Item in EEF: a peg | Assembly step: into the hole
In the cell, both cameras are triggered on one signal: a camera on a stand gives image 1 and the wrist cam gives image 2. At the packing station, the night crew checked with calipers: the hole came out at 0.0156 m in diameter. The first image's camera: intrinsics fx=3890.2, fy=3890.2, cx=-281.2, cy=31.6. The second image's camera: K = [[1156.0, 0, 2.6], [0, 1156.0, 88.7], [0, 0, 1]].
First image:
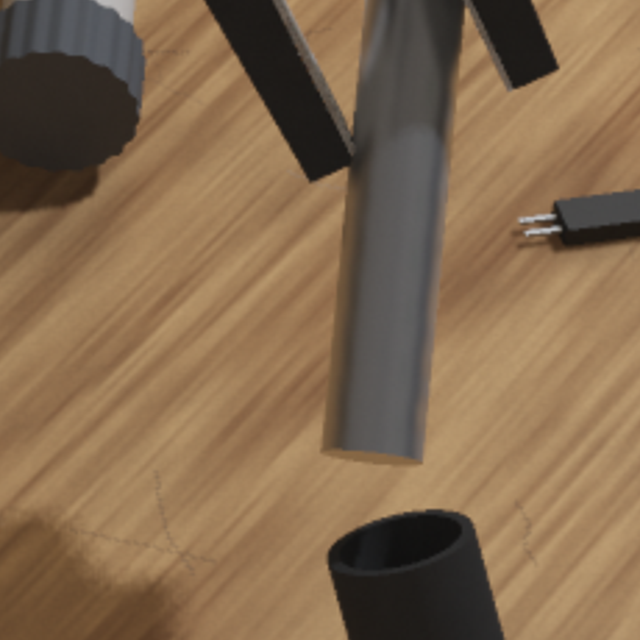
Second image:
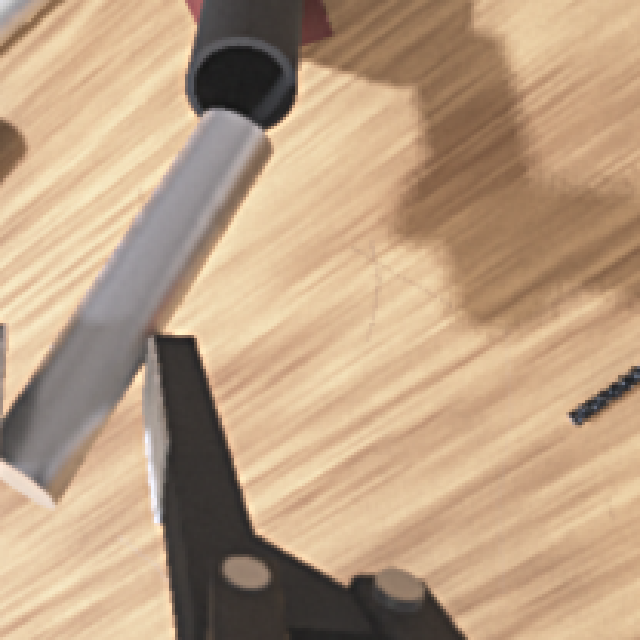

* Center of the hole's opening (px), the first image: [399, 542]
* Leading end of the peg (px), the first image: [371, 458]
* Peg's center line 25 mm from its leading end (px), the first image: [390, 260]
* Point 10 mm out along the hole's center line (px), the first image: [379, 468]
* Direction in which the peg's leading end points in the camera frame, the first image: [-0.13, 0.97, -0.20]
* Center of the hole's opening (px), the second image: [240, 87]
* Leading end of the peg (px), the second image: [237, 136]
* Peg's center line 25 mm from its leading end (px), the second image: [159, 257]
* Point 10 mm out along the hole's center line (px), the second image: [235, 116]
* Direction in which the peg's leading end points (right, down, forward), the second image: [0.55, -0.72, 0.42]
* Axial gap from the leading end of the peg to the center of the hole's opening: 10.4 mm
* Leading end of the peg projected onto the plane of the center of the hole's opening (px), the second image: [241, 105]
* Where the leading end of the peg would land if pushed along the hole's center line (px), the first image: [392, 533]
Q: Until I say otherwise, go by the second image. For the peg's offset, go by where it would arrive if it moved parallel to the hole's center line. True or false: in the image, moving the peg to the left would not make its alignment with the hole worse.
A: True
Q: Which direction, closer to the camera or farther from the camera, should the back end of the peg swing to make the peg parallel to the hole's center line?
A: Closer
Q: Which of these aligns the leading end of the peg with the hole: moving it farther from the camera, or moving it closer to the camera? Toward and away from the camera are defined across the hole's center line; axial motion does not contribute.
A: Closer
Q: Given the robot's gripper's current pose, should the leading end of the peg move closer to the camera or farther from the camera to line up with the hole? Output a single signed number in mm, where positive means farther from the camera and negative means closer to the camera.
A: -3.3
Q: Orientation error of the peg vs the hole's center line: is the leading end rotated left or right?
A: Right
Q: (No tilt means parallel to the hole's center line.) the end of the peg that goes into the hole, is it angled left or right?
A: right
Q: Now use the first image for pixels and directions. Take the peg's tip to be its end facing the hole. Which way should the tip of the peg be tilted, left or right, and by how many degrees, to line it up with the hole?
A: Right, 20 degrees
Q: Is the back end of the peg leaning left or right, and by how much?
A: Right, 20°
